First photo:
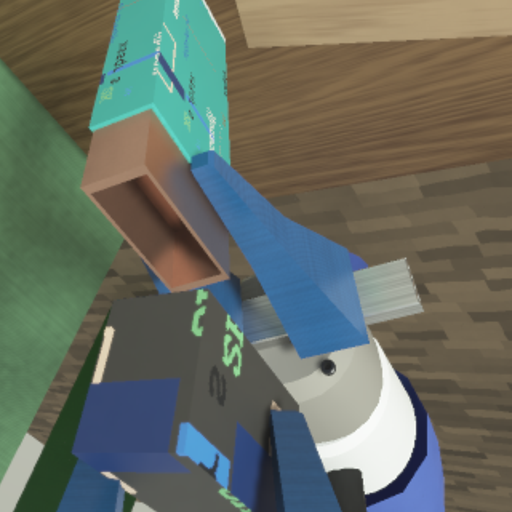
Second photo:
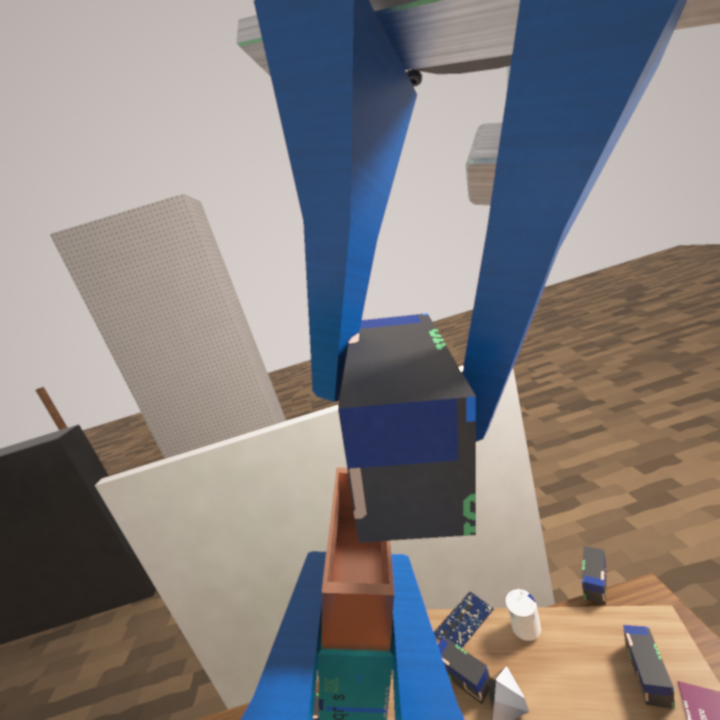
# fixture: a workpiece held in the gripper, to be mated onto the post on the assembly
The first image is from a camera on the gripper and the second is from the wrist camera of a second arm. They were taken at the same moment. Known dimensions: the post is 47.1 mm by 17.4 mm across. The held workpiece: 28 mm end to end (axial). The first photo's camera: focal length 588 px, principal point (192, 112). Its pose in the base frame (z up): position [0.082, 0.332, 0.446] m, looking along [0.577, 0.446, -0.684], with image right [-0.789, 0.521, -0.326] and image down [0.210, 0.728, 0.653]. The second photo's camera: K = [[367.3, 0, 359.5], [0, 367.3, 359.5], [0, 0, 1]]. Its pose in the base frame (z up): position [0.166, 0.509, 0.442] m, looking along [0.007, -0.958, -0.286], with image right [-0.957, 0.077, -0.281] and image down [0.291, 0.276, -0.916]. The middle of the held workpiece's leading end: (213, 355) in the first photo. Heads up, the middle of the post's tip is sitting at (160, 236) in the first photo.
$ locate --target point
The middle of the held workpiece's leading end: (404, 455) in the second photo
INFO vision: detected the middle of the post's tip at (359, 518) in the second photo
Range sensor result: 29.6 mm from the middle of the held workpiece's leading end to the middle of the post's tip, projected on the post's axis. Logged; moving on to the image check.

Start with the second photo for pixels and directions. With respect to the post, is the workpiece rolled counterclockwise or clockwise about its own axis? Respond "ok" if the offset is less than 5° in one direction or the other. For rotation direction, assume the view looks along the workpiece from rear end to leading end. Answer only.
ok

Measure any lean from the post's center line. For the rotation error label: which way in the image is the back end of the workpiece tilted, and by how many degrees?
Left, 8°

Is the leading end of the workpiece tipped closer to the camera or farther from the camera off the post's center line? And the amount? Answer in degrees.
farther, 1°

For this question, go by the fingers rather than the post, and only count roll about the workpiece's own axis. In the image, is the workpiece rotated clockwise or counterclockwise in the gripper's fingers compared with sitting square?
counterclockwise

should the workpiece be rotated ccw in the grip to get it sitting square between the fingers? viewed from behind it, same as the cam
no

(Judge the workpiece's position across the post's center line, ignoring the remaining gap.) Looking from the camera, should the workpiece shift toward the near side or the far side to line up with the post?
Far side

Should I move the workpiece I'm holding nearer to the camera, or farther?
I should move it farther.
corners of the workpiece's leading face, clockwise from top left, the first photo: (113, 299), (208, 287), (299, 404), (217, 407)
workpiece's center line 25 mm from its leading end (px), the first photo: (197, 485)
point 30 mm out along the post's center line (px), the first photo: (151, 347)
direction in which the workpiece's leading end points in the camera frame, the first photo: [0.15, -0.67, 0.73]
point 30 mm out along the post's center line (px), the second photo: (363, 431)
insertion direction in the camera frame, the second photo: [-0.03, 0.93, 0.36]
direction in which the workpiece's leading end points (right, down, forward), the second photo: [0.12, 0.93, 0.36]
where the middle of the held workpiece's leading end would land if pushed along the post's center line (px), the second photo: (396, 545)
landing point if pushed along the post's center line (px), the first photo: (212, 246)

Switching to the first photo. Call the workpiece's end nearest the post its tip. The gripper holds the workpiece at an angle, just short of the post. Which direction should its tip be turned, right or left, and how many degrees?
Left, 7 degrees

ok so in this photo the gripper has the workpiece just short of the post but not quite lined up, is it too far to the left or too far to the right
too far to the right
